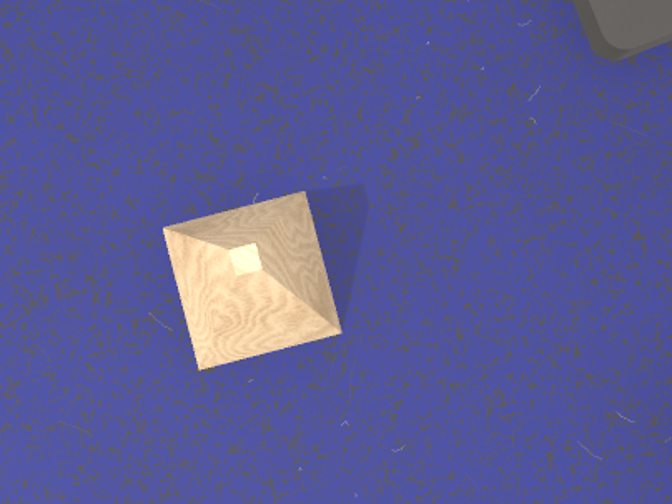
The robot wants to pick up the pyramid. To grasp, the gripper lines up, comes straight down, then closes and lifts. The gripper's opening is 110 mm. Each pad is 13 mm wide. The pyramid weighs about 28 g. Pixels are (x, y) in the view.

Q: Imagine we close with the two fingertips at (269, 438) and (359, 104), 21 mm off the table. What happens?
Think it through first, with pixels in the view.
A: Way in: clear.
The fingers overlap it by 11 mm from their tips.
They meet a corner or a slope.
That's too steep for friction to hold.
Answer: It slips out of the fingers as they lift.
